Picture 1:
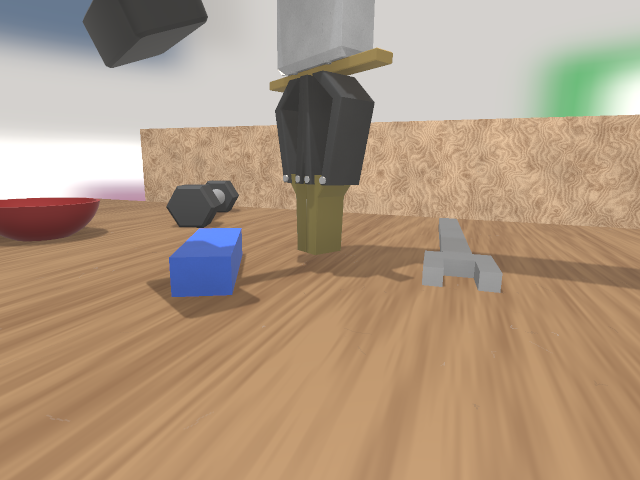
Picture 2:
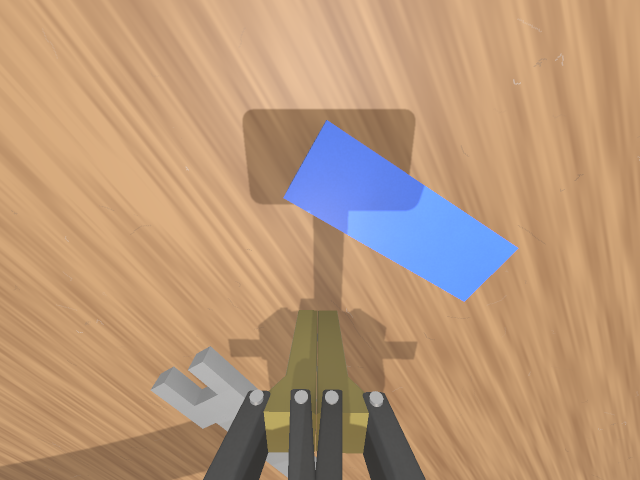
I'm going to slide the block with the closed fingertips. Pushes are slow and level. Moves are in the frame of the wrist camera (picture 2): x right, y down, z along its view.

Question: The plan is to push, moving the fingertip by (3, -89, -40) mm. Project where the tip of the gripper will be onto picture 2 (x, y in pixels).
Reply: (325, 125)

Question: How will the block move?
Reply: It slides, and turns clockwise by about 35° (seen from above).
